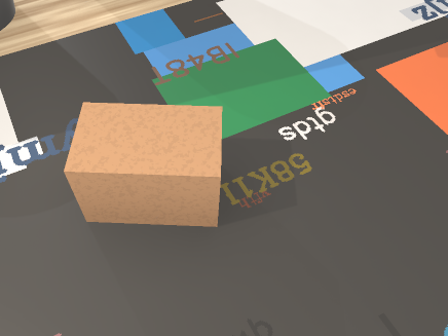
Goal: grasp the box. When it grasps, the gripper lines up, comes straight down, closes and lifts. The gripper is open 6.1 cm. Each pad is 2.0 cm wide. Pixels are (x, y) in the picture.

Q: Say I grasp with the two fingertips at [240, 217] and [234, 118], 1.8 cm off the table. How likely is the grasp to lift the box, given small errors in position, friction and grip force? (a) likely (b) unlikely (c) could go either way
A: c
